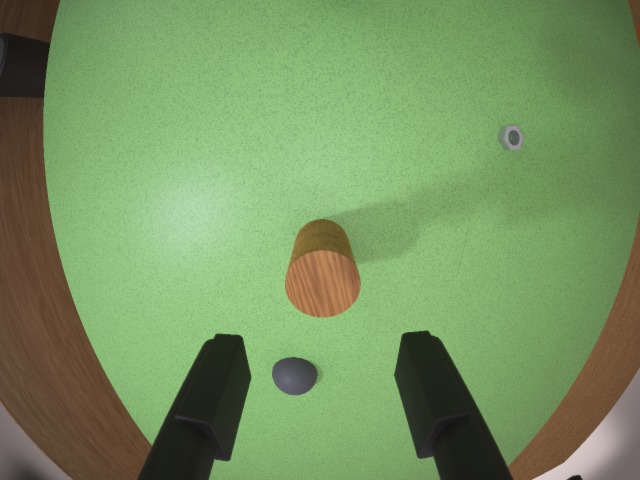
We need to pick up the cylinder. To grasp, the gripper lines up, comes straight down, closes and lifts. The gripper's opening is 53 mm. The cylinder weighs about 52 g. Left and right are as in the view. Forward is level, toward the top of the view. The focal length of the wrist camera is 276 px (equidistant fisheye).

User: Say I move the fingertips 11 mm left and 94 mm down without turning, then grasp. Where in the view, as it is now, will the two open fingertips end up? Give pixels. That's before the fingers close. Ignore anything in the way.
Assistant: (264, 258) and (345, 257)

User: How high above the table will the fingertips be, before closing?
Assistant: 32 mm

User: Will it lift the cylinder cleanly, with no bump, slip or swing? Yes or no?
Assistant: No

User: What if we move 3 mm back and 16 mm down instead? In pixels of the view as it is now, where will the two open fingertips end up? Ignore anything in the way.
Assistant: (256, 338) and (387, 336)

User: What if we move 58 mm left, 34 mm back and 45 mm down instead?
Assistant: (179, 341) and (263, 347)
